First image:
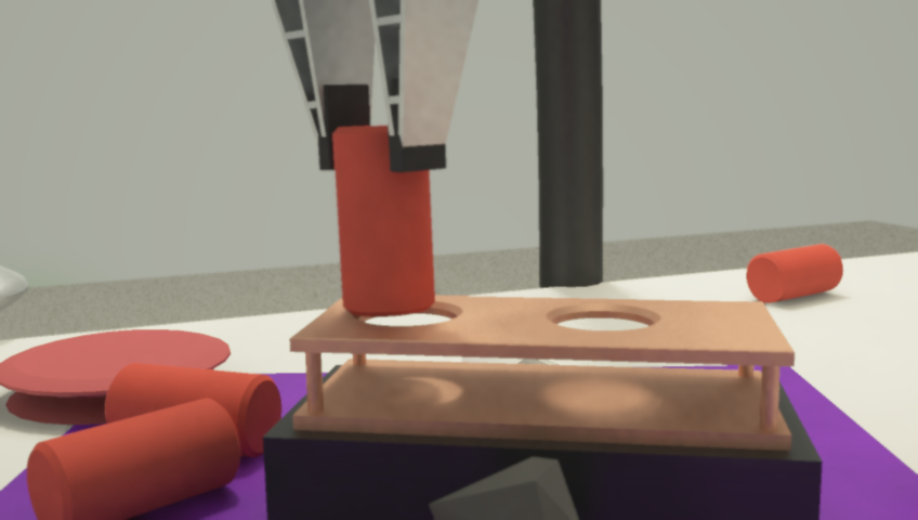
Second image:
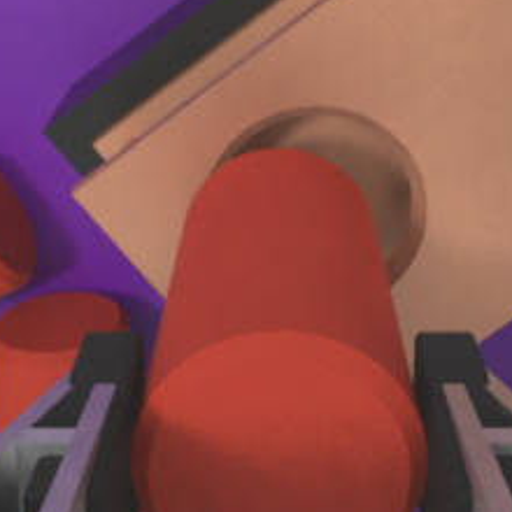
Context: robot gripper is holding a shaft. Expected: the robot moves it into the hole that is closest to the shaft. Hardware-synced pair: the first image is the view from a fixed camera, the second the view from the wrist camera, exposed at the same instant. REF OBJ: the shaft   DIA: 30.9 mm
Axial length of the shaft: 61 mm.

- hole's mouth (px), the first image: (407, 312)
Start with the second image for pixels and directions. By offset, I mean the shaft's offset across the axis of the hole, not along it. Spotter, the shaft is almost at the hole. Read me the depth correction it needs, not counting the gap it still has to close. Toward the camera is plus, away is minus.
+2 mm
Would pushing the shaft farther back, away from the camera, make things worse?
Yes
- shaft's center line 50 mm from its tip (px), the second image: (279, 415)
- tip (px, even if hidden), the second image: (279, 234)
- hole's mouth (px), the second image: (315, 214)
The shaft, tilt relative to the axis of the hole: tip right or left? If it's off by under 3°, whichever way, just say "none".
none
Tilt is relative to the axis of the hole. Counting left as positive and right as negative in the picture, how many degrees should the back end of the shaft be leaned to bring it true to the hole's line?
-2°
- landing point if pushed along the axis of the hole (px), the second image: (279, 232)
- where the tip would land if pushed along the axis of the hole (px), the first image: (389, 310)
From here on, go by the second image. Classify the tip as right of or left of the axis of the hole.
left
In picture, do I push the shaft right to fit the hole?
Yes
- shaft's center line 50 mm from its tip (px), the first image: (381, 158)
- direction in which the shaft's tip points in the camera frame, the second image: [0.00, -0.24, 0.97]
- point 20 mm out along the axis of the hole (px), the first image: (406, 252)
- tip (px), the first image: (389, 309)
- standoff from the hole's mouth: 1 mm
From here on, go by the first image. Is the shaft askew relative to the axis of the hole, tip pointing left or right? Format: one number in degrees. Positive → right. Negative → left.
1
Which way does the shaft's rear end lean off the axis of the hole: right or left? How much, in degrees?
left, 1°
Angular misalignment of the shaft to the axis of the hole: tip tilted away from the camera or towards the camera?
towards
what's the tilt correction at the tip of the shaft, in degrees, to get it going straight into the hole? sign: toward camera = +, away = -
-2°
